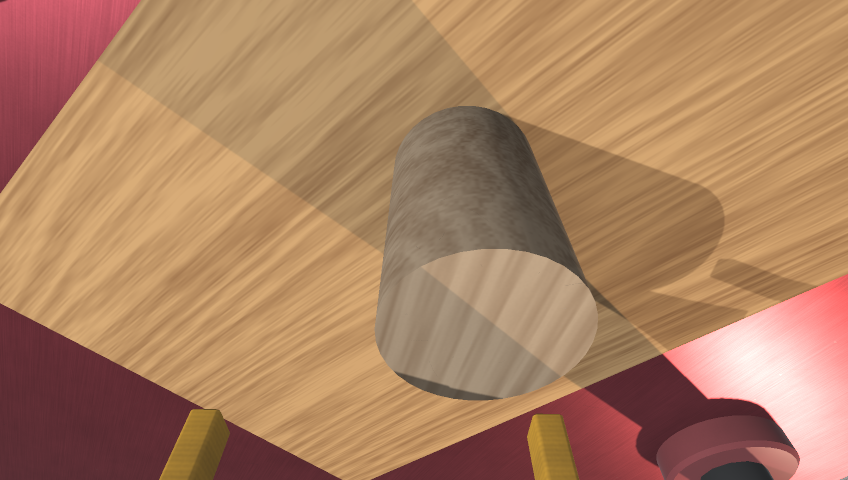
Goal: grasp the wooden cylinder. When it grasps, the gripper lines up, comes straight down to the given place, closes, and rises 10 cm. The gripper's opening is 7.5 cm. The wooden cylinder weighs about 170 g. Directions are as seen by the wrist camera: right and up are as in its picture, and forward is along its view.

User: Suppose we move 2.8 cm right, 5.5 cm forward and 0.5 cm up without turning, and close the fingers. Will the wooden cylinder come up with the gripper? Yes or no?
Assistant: No
